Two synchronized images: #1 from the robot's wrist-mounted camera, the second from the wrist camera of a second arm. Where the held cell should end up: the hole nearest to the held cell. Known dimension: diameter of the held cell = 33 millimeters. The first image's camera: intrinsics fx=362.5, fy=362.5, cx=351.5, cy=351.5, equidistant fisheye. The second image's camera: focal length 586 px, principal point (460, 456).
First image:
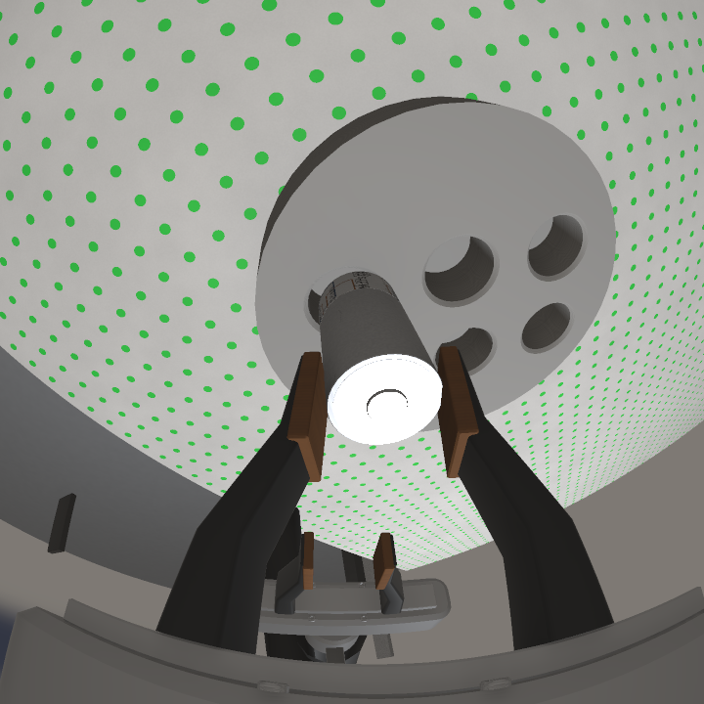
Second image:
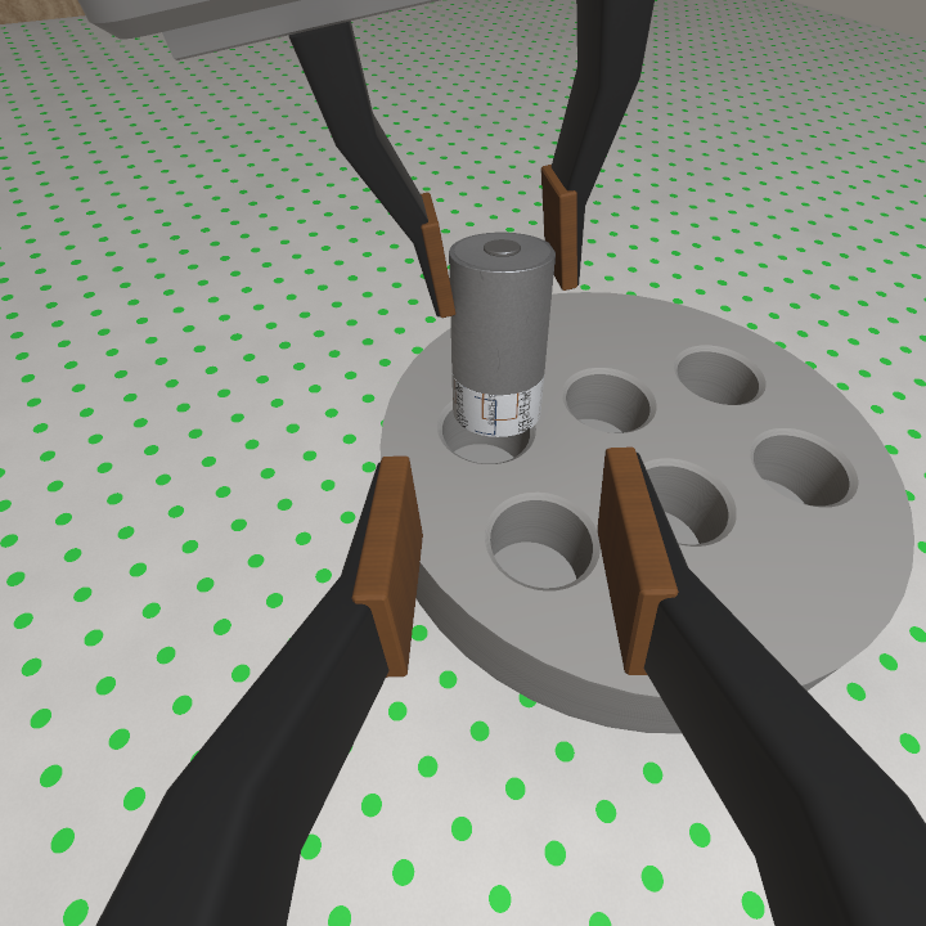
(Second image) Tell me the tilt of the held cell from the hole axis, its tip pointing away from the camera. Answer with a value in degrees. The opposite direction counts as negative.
-9
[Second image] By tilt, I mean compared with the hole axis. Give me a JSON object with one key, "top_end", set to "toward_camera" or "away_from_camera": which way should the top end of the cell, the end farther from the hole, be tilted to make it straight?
{"top_end": "toward_camera"}
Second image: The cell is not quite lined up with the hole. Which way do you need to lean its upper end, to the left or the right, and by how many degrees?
To the right, 4°
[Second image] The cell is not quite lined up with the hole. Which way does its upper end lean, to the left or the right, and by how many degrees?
To the left, 4°
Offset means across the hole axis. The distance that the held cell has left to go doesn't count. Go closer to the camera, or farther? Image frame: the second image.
Closer.
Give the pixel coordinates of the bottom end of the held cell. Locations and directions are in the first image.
(358, 308)
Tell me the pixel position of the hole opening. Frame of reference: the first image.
(347, 304)
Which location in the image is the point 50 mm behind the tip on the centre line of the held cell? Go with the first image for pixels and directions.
(379, 380)
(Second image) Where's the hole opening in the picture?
(486, 426)
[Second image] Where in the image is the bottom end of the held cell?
(496, 410)
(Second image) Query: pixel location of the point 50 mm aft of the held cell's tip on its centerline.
(500, 283)
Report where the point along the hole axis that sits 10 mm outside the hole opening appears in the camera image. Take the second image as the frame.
(488, 407)
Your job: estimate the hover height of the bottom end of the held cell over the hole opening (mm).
6 mm
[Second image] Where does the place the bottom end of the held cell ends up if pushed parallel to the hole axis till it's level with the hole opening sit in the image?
(495, 422)
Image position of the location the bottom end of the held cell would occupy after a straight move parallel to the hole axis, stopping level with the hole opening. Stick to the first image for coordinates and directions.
(355, 299)
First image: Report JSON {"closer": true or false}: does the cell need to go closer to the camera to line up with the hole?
{"closer": false}
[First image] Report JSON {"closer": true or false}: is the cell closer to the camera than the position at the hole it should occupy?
{"closer": true}
